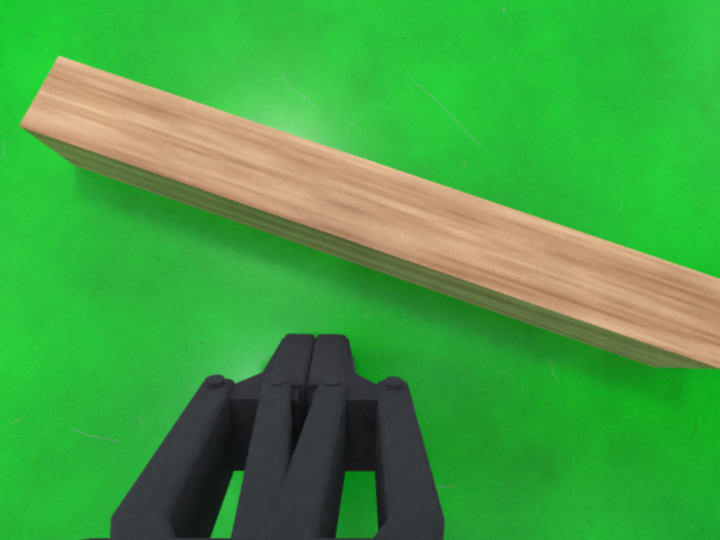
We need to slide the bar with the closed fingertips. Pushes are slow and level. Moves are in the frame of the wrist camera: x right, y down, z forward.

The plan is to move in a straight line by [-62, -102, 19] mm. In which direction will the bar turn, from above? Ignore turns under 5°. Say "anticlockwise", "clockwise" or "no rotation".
clockwise

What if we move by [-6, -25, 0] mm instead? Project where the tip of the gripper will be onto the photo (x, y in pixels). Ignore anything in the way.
[296, 288]

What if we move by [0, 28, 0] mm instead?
[315, 451]

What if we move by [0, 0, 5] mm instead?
[317, 363]
